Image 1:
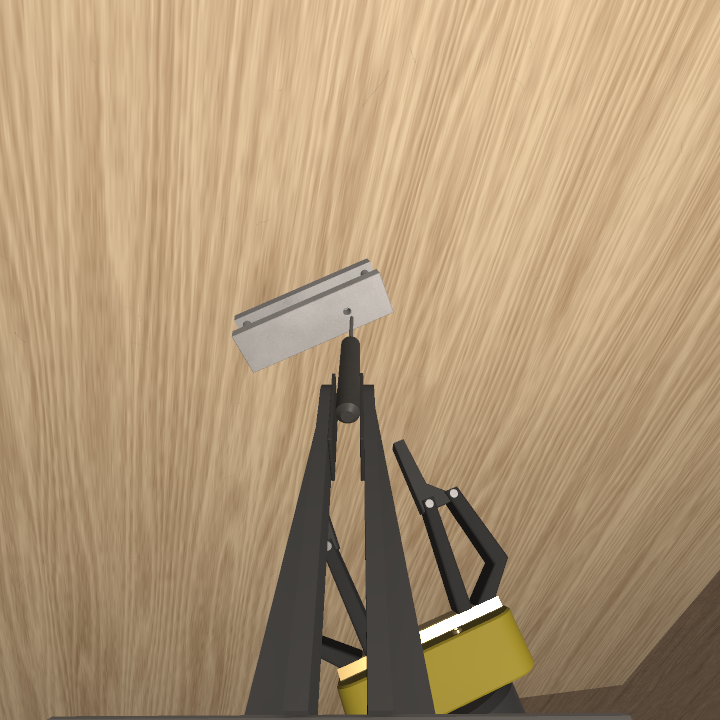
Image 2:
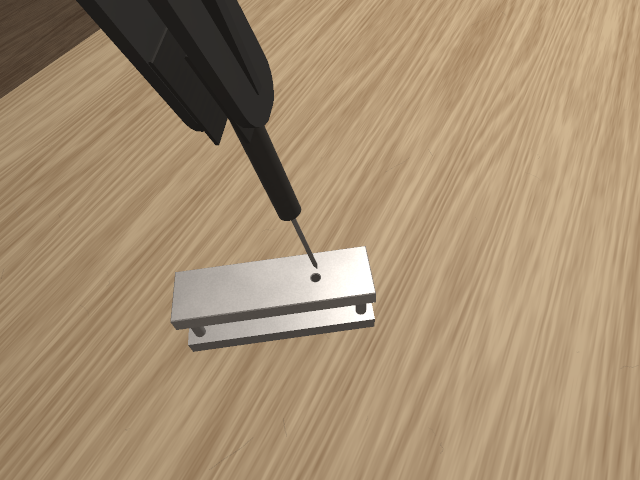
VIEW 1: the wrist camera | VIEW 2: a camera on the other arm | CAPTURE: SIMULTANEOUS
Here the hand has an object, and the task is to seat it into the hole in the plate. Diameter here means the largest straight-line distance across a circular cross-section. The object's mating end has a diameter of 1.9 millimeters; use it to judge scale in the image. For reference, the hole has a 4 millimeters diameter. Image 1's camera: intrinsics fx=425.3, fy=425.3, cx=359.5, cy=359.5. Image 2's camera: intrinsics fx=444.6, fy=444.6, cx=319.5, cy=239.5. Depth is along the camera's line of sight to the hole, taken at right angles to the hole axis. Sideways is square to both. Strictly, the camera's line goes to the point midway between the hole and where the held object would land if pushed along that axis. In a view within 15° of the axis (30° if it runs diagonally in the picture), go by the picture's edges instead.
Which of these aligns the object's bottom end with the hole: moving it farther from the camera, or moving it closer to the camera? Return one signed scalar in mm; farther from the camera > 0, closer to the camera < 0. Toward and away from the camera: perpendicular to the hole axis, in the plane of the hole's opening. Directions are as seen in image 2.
0
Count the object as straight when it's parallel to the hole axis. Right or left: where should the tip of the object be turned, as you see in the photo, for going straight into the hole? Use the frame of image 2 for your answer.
left
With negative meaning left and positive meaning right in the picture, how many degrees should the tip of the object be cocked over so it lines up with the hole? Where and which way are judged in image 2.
-11°
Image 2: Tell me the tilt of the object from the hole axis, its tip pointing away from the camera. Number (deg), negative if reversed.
-4
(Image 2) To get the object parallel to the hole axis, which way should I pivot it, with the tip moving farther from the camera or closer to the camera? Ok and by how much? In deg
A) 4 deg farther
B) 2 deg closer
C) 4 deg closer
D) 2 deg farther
A
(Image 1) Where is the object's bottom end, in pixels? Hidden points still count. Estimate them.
(351, 315)
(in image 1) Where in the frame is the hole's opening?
(347, 311)
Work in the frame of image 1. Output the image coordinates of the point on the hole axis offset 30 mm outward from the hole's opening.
(358, 334)
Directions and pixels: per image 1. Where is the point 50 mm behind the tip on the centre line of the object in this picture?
(349, 359)
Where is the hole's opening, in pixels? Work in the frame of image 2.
(315, 277)
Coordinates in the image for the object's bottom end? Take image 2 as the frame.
(317, 268)
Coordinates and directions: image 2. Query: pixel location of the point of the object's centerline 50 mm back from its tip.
(275, 182)
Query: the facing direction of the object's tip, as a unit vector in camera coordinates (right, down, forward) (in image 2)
[0.27, 0.61, 0.74]
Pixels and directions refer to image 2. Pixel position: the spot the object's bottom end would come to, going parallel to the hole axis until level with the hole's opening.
(318, 277)
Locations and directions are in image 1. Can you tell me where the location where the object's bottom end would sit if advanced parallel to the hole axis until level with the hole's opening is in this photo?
(349, 311)
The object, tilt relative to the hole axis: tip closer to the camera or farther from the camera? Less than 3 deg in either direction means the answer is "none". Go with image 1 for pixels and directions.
farther
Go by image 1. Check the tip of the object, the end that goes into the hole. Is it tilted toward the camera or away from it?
Away from it
